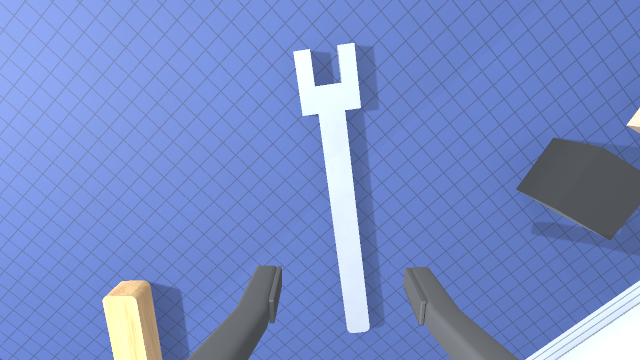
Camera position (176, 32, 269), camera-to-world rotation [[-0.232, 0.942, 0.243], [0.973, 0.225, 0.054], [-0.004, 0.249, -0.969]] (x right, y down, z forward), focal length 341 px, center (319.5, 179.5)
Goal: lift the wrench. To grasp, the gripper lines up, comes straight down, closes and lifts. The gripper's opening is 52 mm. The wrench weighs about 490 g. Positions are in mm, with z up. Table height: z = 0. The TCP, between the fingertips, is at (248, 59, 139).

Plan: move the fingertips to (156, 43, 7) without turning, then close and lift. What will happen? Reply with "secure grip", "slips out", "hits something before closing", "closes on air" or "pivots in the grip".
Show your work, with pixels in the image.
Open fingertips: (306, 68) and (377, 69)
Their height above the table: 7 mm
Way in: a finger hits the wrench at (304, 74).
Answer: hits something before closing

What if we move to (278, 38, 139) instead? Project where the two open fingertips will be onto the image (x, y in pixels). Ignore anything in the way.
(222, 324) and (339, 325)

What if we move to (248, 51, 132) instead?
(266, 265) and (383, 266)

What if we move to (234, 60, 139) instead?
(292, 248) and (416, 249)

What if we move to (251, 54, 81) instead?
(284, 227) and (371, 228)

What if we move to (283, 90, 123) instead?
(332, 335) and (436, 336)

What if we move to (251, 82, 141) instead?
(332, 296) and (453, 297)

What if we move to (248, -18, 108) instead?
(138, 212) and (242, 213)
